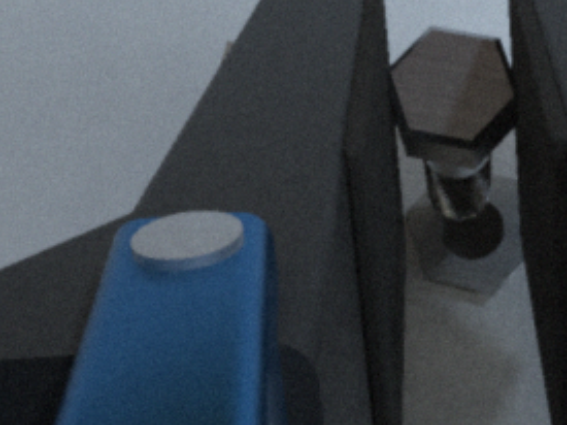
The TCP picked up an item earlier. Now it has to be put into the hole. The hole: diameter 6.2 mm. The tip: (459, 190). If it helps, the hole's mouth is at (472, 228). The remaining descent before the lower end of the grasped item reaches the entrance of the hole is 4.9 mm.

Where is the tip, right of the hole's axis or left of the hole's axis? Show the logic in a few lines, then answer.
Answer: Tip at (459, 190), hole at (472, 228)
Gap along the axis ≈ 4.9 mm
Pushed straight in, it lands at (459, 203)
Its miss has a component of 12.1 px left
Scale that way ≈ 10.37 px/mm
Offset = 12.1 / 10.37 = 1.2 mm
So: Left
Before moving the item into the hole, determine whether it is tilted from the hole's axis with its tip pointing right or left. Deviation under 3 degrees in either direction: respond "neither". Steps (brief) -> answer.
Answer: Tip at (459, 190)
20 mm back along its center line: (453, 111)
If it were straight, that would be at (459, 123)
The difference has a component of 5.5 px left
At about 12.74 px/mm, that's 5.5 / 12.74 = 0.4 mm
Its tail end leans asin(0.4 / 20) = 1° that way, so its tip points right
So: neither
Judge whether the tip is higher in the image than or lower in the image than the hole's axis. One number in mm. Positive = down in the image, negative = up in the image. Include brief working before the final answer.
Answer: Tip at (459, 190), hole at (472, 228)
Gap along the axis ≈ 4.9 mm
Pushed straight in, it lands at (459, 203)
Its miss has a component of 24.4 px up in the image
Scale that way ≈ 10.04 px/mm
Offset = 24.4 / 10.04 = 2.4 mm
So: -2.4
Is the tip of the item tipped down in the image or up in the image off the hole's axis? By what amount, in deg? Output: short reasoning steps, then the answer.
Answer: Tip at (459, 190)
20 mm back along its center line: (453, 111)
If it were straight, that would be at (459, 123)
The difference has a component of 11.5 px up in the image
At about 12.06 px/mm, that's 11.5 / 12.06 = 1.0 mm
Its tail end leans asin(1.0 / 20) = 3° that way, so its tip points down in the image
So: Down, 3 degrees
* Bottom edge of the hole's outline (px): (472, 259)
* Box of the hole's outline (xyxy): [440, 197, 504, 259]
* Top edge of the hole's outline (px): (471, 197)
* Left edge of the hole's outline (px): (440, 228)
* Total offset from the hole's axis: 2.7 mm
